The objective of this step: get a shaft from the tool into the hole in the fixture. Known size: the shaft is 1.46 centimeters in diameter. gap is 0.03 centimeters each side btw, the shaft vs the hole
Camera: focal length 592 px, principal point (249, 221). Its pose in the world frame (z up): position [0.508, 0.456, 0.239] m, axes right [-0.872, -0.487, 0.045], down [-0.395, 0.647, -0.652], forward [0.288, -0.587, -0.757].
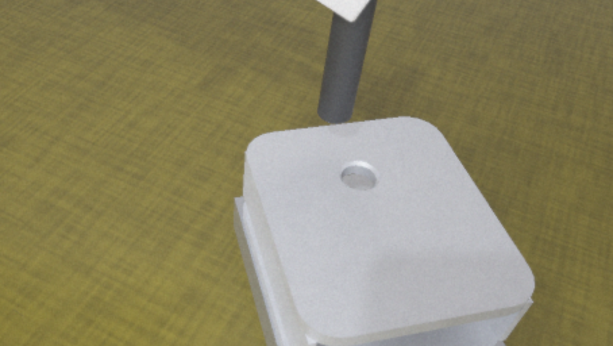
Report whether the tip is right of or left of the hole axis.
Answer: left
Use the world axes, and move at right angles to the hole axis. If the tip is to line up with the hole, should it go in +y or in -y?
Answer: +y
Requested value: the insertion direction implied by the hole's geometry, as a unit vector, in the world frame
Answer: [0.00, 0.00, -1.00]
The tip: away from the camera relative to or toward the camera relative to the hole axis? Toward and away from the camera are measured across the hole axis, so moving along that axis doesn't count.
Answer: away
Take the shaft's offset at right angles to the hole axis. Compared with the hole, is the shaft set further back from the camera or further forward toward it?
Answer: Further back
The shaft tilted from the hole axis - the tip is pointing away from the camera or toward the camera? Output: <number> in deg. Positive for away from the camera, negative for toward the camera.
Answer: 0
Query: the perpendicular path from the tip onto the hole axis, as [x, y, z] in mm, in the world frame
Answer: [-18.4, 7.6, 0.0]
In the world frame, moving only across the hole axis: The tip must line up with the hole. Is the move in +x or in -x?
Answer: -x
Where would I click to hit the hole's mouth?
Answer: (359, 175)
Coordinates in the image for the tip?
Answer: (334, 114)
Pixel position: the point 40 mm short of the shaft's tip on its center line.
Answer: (350, 28)
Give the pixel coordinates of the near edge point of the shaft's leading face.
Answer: (331, 123)
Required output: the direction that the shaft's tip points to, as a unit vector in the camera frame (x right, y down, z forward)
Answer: [-0.04, 0.65, 0.76]
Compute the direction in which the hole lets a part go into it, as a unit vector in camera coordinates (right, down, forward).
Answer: [-0.05, 0.65, 0.76]
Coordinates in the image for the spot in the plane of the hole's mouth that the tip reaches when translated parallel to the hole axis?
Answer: (327, 149)
